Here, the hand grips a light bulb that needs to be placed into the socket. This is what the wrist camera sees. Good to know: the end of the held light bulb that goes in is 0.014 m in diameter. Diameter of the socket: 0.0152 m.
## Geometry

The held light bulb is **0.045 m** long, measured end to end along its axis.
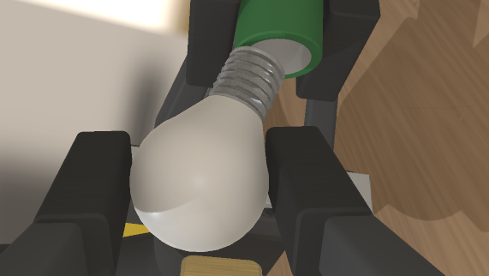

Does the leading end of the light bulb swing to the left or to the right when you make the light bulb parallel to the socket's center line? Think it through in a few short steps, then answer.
Leading end at (257, 65)
30 mm back along its center line: (201, 177)
If it were straight, that would be at (248, 190)
The difference has a component of 47.8 px to the left
At about 4.79 px/mm, that's 47.8 / 4.79 = 10.0 mm
Its tail end leans asin(10.0 / 30) = 19° that way, so its leading end points to the right
Answer: Left
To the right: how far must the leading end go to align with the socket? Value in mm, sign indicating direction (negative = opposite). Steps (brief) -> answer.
Leading end at (257, 65), socket at (277, 58)
Gap along the axis ≈ 2.3 mm
Pushed straight in, it lands at (258, 56)
Its miss has a component of 19.0 px to the left
Scale that way ≈ 4.39 px/mm
Offset = 19.0 / 4.39 = 4.3 mm
Answer: 4.3
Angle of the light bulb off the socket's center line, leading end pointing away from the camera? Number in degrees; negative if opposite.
3
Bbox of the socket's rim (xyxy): [244, 38, 311, 75]
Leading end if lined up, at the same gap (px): (276, 66)
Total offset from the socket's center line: 4.4 mm
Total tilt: 20 degrees
